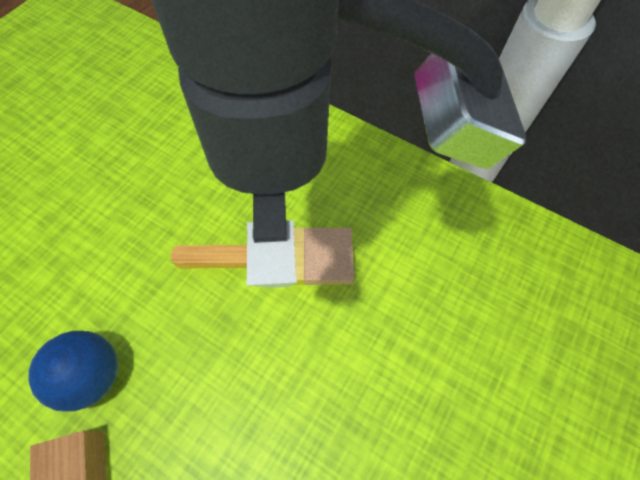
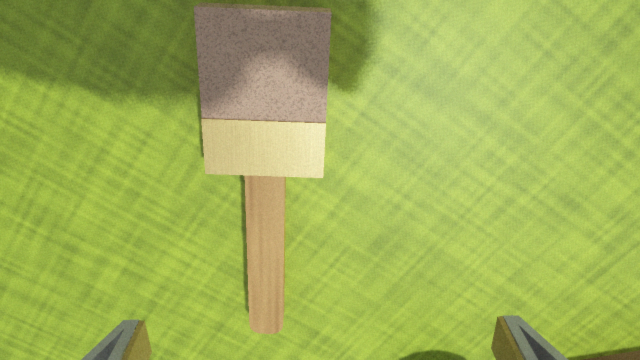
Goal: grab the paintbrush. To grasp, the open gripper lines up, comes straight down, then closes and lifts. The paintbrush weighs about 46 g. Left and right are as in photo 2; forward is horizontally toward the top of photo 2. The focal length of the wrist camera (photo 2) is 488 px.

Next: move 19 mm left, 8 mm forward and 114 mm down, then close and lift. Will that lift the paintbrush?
Yes
